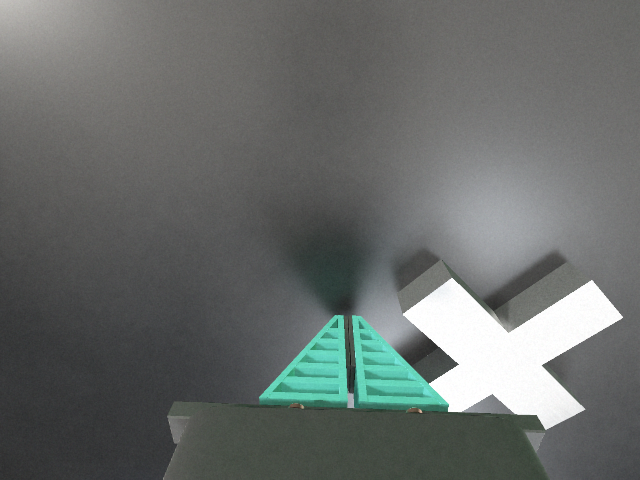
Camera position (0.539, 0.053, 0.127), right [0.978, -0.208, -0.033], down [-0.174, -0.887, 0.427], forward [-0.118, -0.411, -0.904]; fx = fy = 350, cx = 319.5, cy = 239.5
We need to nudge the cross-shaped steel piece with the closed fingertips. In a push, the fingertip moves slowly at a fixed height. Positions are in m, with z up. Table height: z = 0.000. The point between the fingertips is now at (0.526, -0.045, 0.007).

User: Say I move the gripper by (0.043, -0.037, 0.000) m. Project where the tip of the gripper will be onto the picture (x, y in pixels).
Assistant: (454, 378)

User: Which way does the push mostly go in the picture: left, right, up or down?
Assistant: right

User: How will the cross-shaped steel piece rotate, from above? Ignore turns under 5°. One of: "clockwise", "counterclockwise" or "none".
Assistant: counterclockwise
